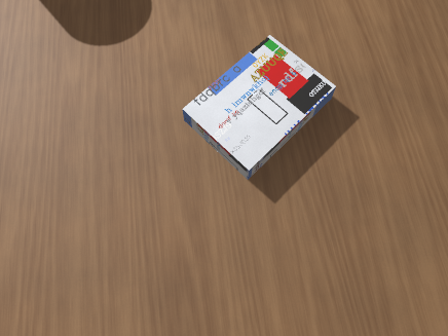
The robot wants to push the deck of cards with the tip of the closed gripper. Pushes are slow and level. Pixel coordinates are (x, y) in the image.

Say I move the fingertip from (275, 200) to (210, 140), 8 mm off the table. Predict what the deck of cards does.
It slides, and turns clockwise by about 40° (seen from above).
